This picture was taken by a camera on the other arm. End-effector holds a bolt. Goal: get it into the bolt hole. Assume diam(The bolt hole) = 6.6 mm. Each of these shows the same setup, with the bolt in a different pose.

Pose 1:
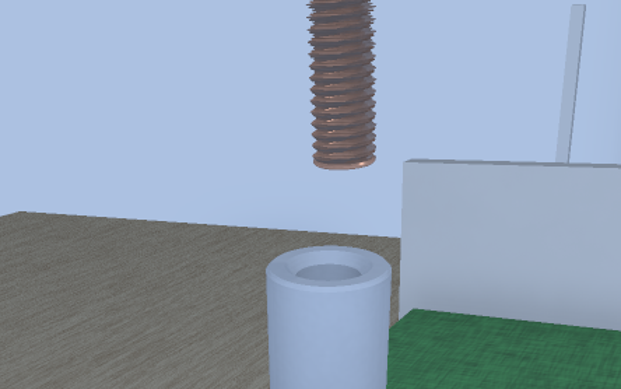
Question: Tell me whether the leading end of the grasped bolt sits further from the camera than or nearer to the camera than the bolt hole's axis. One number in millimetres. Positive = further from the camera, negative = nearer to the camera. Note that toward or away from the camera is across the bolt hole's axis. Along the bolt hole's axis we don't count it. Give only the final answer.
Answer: -0.7
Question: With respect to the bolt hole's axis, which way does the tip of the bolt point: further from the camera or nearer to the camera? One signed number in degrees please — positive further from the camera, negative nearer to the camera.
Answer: +0.3
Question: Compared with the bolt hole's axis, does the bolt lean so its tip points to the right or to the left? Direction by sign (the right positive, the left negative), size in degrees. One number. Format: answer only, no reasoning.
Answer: +2.2
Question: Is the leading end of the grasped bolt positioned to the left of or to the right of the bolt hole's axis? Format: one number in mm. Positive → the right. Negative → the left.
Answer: +1.4
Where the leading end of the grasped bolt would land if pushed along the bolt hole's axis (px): [342, 267]

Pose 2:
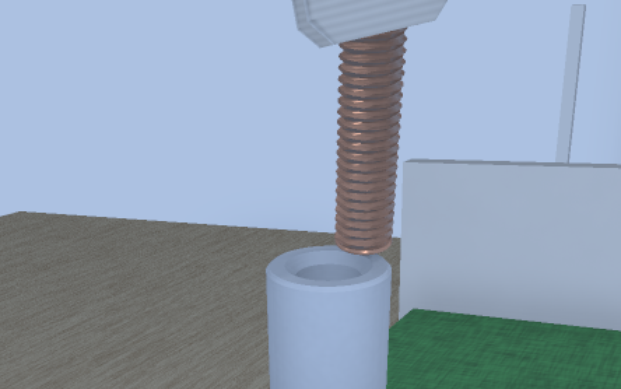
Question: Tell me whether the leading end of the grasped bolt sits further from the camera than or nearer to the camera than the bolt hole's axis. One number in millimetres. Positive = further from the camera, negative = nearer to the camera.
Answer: +3.4
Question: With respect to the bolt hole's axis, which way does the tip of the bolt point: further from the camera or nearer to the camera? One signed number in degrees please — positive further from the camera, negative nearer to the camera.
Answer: +8.4
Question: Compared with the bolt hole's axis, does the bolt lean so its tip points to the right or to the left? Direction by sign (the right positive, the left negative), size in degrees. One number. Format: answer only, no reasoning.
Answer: -0.8
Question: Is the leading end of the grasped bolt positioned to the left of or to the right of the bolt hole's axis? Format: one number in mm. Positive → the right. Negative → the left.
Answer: +3.4
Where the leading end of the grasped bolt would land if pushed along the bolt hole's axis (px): [362, 253]

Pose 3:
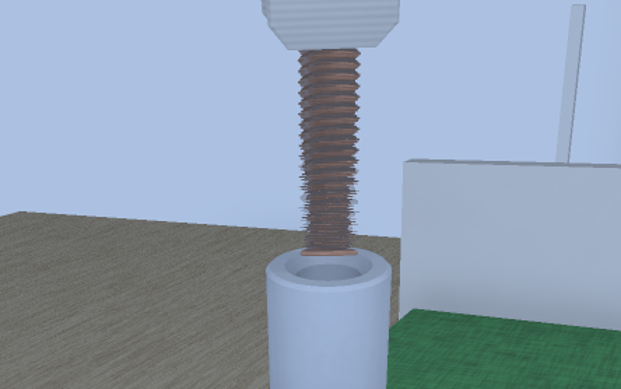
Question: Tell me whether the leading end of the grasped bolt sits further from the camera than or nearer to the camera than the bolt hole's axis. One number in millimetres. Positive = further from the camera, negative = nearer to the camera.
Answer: 0.0
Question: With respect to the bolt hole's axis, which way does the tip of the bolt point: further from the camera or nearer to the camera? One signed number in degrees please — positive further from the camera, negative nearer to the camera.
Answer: -18.0
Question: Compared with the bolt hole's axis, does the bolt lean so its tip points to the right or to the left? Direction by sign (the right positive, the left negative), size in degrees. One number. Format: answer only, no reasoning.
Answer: +0.3
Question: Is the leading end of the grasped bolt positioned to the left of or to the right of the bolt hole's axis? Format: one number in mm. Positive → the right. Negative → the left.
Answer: 0.0
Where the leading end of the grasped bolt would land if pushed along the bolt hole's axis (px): [328, 264]

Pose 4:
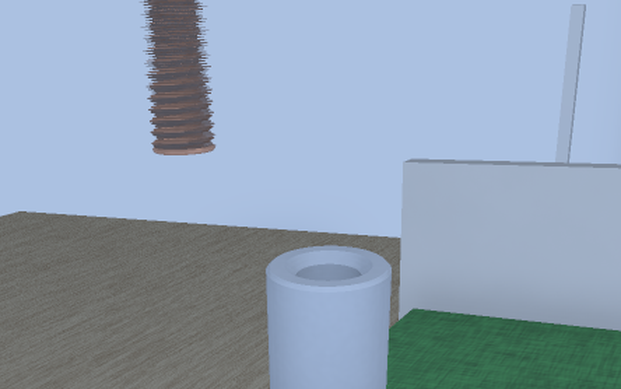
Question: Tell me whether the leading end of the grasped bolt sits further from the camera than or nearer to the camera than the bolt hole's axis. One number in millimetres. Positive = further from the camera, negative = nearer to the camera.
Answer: -0.3
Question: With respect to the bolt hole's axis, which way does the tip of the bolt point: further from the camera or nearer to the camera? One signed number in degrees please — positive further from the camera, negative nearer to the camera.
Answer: -4.4
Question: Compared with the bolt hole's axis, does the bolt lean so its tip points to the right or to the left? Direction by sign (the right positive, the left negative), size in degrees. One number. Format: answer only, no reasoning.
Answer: +0.1
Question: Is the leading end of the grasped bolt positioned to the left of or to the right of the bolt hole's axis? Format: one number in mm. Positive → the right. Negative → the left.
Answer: -13.4
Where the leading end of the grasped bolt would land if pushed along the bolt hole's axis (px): [194, 270]

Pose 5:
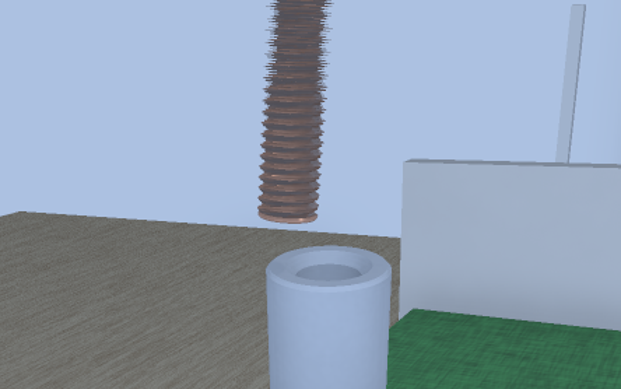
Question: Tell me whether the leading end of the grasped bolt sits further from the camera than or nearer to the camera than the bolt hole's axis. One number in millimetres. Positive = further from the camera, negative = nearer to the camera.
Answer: -0.4
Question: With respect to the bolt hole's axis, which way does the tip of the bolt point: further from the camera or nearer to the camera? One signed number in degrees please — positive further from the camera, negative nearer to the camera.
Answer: -4.9
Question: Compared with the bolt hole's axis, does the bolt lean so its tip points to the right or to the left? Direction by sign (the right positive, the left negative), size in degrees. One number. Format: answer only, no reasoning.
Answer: -4.6
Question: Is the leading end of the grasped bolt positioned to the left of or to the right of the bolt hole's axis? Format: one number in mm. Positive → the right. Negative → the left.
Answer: -4.0
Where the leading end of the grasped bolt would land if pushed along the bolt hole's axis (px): [288, 266]

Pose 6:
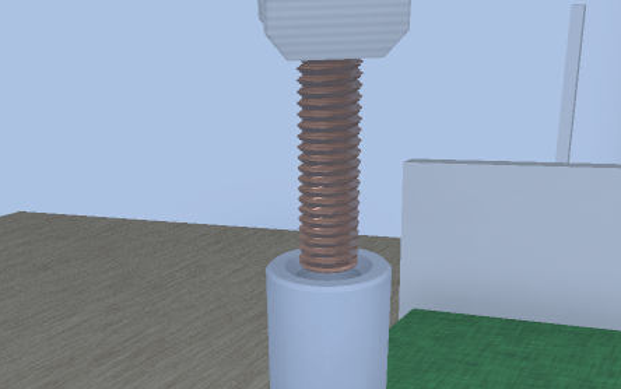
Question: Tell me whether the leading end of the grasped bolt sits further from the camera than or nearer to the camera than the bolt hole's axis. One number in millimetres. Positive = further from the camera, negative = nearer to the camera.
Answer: 0.0
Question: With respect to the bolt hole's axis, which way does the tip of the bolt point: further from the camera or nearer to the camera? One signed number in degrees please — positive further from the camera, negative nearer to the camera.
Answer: 0.0
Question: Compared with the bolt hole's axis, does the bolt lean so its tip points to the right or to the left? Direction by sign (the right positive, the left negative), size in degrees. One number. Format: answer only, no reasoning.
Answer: 0.0
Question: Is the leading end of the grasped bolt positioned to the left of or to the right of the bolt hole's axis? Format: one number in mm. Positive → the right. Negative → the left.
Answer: 0.0
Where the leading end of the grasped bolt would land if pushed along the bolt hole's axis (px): [328, 265]

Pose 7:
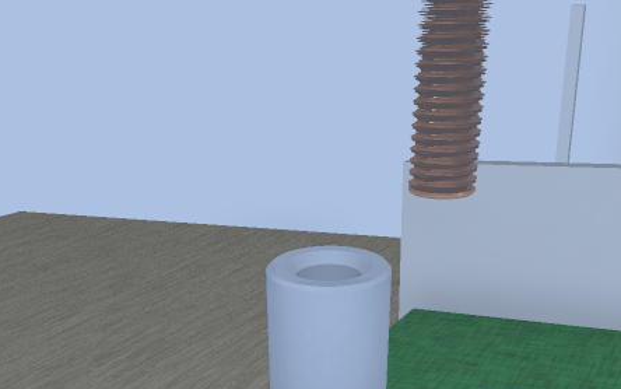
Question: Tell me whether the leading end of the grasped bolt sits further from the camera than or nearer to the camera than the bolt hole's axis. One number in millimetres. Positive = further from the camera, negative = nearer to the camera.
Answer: -4.8
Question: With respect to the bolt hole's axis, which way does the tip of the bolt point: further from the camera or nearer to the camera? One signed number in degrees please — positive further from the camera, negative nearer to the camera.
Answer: -1.6
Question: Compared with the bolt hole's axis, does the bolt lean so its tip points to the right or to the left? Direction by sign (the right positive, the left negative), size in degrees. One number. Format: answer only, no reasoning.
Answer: -0.1
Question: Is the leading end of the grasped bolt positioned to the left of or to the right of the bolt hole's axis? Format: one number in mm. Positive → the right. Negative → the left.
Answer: +10.2
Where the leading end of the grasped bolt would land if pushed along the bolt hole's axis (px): [434, 284]

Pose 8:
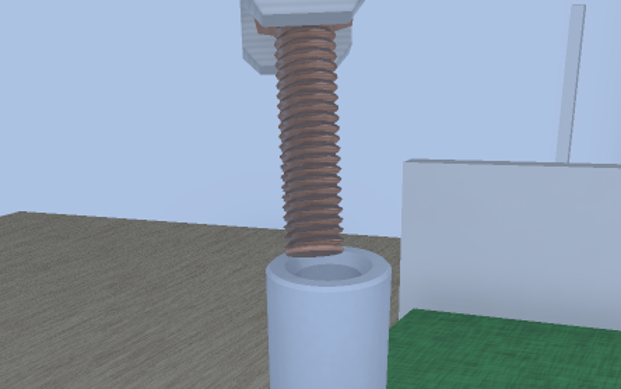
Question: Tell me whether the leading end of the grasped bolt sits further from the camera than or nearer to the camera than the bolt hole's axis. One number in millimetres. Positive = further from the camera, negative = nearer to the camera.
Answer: -1.0
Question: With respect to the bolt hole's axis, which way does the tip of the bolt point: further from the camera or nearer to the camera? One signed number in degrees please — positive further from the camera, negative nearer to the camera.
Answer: -25.9
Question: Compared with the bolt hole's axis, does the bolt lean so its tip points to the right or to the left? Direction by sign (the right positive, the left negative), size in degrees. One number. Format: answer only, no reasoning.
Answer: +2.7
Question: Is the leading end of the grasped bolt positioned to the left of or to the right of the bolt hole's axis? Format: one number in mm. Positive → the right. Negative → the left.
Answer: -1.4
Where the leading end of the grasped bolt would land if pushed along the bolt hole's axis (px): [314, 268]
